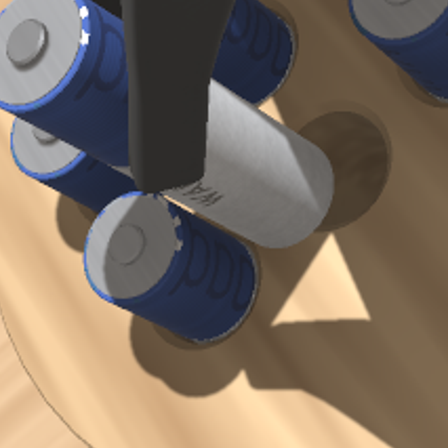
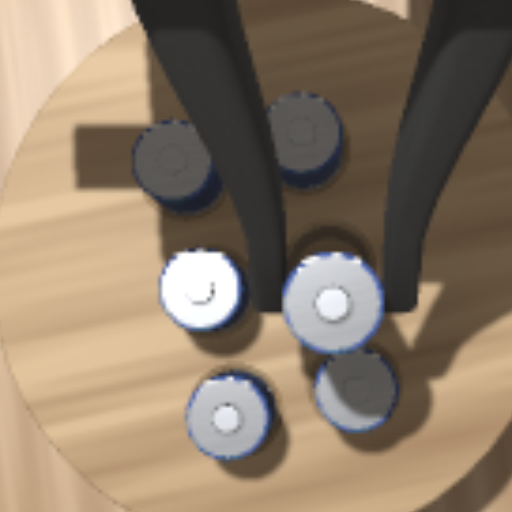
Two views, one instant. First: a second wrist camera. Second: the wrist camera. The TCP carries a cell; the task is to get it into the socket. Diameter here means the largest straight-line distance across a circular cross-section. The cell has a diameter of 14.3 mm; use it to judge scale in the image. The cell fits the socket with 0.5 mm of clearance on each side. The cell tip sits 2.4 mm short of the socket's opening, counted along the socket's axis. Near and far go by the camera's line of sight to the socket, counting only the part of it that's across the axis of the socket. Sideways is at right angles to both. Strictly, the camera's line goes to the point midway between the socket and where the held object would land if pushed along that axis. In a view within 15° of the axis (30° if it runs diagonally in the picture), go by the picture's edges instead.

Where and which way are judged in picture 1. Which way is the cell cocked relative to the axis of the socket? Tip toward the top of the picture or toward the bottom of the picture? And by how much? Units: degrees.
2° up
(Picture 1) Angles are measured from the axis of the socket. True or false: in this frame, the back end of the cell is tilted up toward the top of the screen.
False
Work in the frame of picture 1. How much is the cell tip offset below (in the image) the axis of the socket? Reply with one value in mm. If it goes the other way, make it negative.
6.0
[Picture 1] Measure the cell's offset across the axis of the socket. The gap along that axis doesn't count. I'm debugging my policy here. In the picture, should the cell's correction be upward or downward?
Upward
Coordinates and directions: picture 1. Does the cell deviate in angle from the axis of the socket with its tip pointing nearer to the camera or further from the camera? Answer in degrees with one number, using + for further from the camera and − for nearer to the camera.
-2
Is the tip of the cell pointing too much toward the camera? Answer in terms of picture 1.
Yes
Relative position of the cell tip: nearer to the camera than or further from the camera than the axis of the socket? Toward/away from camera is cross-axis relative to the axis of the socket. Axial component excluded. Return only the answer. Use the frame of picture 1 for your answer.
Further
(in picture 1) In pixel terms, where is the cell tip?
(285, 194)
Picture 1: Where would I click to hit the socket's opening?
(328, 165)
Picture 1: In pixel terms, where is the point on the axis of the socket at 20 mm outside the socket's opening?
(248, 109)
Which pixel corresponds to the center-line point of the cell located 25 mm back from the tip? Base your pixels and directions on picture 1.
(171, 127)
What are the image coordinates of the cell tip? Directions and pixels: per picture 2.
(338, 298)
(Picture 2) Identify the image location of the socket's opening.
(329, 266)
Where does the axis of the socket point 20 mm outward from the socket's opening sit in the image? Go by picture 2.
(328, 260)
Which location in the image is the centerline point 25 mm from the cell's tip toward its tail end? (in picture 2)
(335, 300)
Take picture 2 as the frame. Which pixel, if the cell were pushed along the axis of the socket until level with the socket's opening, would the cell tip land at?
(338, 298)
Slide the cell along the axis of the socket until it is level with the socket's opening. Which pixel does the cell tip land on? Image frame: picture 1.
(294, 199)
